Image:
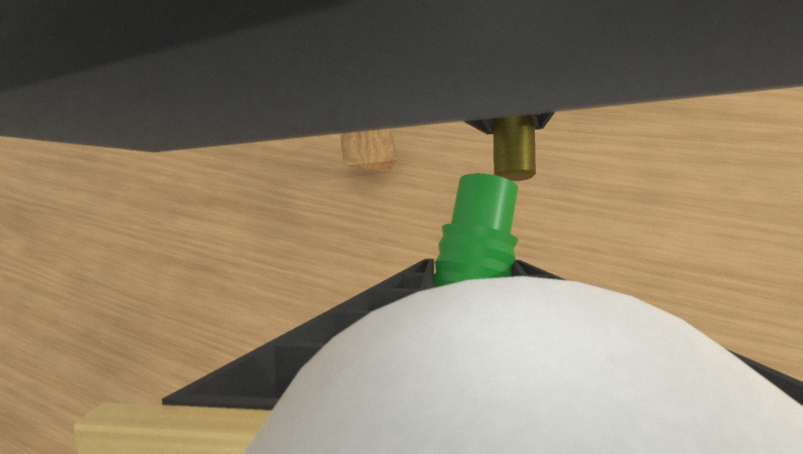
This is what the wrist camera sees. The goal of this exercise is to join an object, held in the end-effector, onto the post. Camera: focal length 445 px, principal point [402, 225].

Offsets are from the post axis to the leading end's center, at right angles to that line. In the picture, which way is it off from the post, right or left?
left
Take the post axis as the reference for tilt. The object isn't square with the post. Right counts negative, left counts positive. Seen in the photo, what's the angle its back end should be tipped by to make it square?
-10°
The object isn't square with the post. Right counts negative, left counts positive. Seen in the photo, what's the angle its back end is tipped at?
10°
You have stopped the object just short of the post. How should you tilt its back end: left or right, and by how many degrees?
Right, 10°
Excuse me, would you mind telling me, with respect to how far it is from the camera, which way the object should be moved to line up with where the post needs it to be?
Farther from the camera
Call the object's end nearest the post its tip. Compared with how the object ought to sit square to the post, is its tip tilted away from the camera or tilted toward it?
Away from the camera
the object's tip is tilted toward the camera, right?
no
